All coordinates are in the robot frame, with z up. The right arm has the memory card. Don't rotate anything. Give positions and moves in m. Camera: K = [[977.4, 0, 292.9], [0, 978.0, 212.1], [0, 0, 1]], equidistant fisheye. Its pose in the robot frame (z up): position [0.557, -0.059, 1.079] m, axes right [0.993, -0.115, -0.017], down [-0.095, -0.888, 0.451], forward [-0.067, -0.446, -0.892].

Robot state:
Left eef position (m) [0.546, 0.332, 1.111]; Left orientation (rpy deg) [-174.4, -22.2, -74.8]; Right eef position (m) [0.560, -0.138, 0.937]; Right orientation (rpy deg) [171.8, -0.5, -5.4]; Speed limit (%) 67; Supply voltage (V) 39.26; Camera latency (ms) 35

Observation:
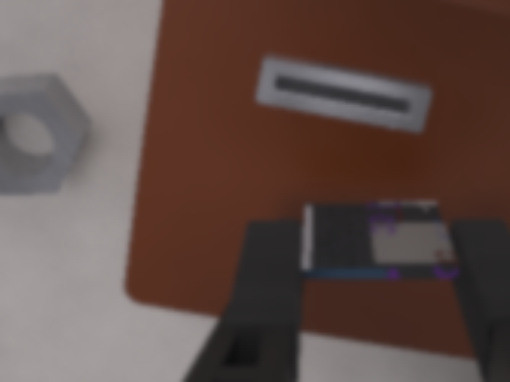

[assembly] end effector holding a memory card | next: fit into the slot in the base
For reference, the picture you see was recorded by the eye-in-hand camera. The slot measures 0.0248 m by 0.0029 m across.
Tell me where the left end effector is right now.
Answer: [0.546, 0.332, 1.111]

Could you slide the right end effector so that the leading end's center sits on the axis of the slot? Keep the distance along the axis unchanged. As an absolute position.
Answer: [0.557, -0.117, 0.937]
